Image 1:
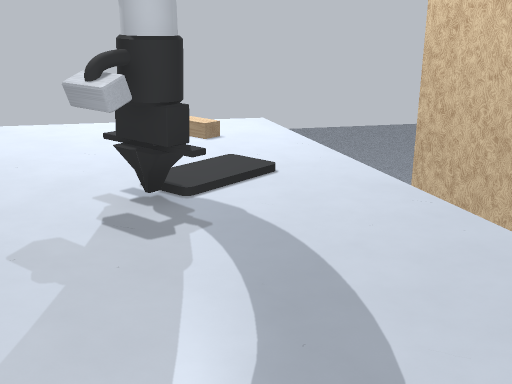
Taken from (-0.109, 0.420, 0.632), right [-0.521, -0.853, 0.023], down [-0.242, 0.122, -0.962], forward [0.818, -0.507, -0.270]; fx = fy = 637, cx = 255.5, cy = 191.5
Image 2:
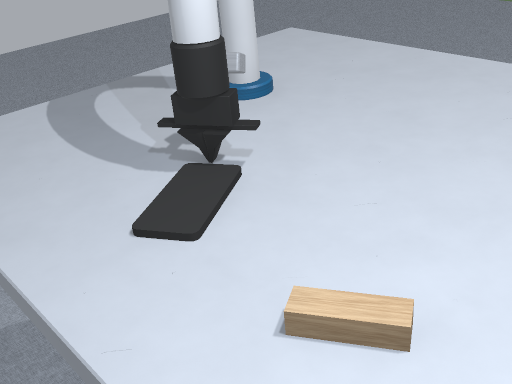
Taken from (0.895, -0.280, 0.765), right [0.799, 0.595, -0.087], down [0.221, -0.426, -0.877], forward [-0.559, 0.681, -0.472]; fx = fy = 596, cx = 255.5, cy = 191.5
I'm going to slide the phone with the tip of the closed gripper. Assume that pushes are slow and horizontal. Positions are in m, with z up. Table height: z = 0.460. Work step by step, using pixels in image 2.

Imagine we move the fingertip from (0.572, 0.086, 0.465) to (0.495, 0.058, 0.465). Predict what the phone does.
Center of mass: (191, 198)
Path: (241, 229) to (163, 222)
Looking along the push, its line passes 0.053 m left of the center of mass.
Pushing on the left turns it clockwise.
Answer: It slides, and turns clockwise by about 25° (seen from above).
